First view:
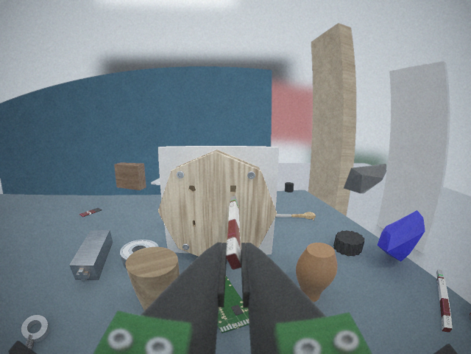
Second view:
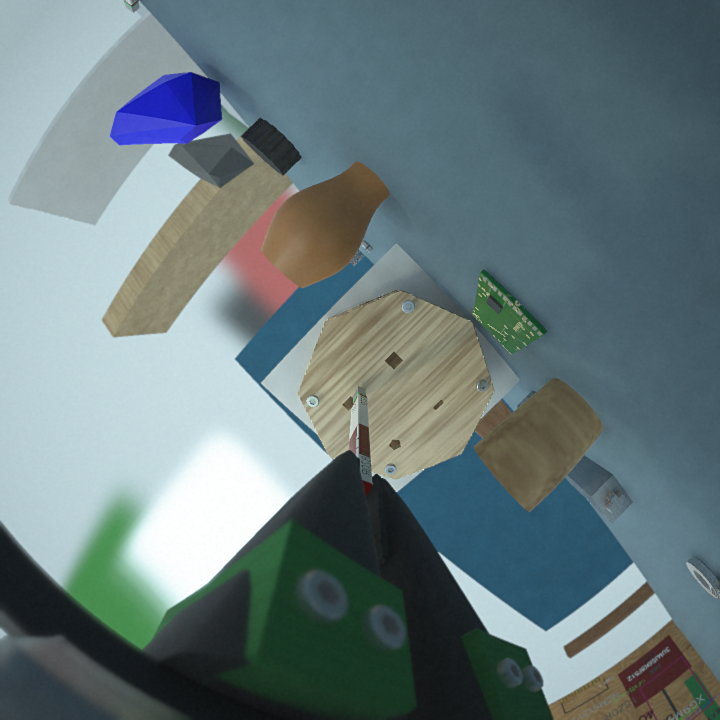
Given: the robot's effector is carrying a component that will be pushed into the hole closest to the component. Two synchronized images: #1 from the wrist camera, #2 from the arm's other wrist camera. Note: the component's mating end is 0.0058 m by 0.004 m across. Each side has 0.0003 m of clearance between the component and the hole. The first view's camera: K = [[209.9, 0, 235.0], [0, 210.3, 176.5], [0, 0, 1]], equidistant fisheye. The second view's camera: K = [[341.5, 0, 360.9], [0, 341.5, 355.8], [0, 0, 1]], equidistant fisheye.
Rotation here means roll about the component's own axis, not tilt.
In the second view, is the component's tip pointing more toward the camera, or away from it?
away
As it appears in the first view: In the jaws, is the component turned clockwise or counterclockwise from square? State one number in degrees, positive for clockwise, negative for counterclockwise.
-20
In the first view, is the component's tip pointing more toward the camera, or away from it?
away
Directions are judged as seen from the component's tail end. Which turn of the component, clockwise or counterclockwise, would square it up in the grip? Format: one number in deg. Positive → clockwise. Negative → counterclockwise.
+20
